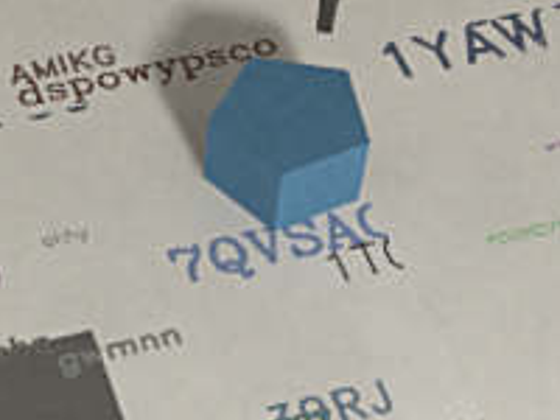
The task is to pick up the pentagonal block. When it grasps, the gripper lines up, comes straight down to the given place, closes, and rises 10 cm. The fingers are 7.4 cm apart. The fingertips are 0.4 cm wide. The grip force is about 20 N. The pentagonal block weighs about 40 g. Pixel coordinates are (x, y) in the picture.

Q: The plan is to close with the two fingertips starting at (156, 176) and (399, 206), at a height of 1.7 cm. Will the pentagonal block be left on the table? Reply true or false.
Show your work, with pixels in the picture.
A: Way in: clear.
The fingers overlap it by 1.1 cm from their tips.
They meet a corner or a slope.
That's too steep for friction to hold.
Answer: true
